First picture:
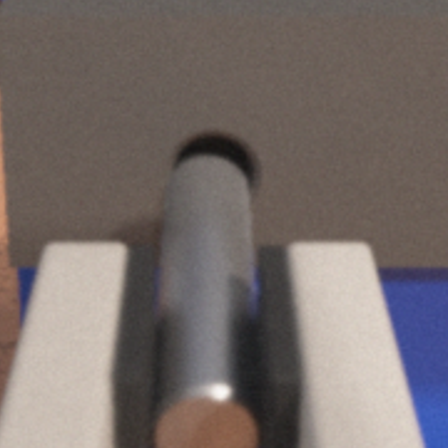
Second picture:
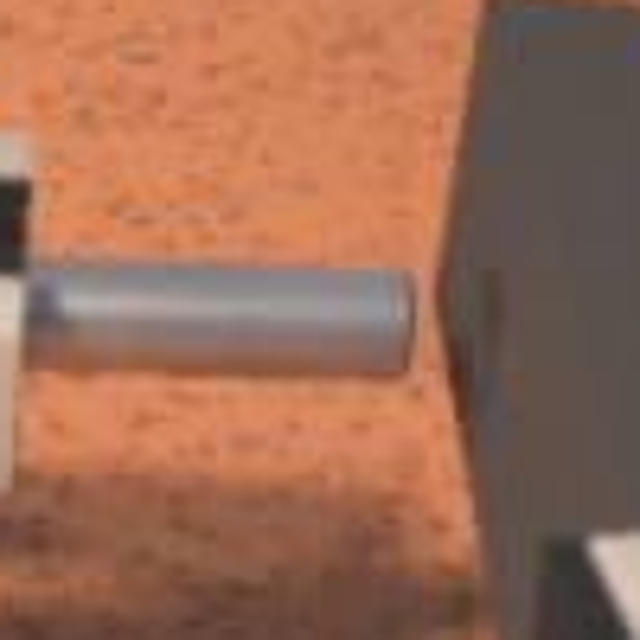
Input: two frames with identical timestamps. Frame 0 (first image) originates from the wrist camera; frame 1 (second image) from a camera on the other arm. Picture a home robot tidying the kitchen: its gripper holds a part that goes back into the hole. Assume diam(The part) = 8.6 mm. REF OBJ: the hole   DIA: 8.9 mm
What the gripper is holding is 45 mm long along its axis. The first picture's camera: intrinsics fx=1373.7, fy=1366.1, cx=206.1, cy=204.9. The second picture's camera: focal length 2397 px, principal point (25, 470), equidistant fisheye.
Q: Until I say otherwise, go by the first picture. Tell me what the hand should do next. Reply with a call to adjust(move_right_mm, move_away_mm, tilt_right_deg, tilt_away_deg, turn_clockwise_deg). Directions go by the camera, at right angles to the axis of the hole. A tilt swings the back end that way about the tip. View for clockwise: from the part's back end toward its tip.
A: adjust(0.7, 0.4, 0, -2, 0)
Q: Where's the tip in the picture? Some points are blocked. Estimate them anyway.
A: (206, 192)
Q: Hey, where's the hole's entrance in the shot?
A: (213, 175)
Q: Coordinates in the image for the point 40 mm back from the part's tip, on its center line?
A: (206, 399)
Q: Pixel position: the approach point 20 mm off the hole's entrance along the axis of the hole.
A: (213, 250)
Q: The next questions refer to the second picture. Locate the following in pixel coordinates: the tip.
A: (408, 325)
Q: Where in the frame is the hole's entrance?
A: (486, 340)
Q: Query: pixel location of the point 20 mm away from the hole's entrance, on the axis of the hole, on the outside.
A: (217, 322)
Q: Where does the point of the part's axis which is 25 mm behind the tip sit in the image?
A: (68, 314)
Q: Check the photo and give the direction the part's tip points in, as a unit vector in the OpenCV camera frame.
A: [1.00, 0.03, -0.02]
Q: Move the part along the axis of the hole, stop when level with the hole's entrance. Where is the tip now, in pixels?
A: (486, 330)
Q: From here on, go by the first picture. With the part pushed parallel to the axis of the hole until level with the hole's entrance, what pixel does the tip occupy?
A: (206, 172)
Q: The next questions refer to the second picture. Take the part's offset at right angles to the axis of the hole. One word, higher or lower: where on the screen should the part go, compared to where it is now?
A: lower
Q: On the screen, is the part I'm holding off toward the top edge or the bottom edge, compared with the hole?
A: top
